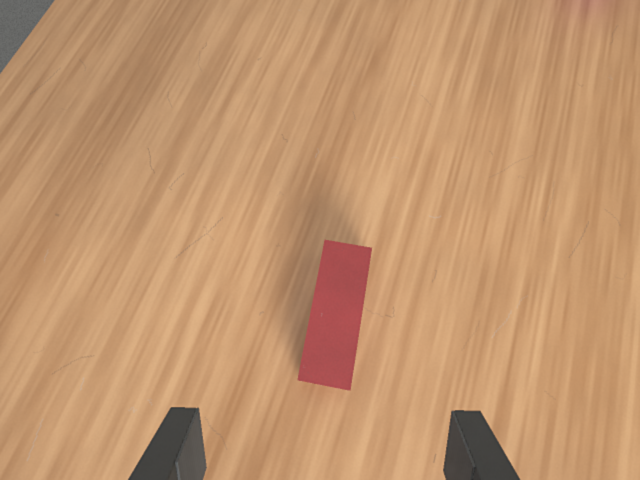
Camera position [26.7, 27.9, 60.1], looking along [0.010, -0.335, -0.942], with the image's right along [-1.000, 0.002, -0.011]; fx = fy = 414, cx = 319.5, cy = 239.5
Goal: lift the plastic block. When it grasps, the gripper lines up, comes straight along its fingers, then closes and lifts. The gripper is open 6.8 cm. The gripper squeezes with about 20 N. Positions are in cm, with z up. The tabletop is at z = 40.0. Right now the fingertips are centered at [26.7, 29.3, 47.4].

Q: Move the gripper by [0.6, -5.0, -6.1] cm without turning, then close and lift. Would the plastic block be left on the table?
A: No

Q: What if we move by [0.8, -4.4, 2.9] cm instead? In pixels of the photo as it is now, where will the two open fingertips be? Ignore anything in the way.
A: [156, 256] and [429, 257]

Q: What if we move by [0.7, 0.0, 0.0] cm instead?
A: [179, 438] and [422, 441]
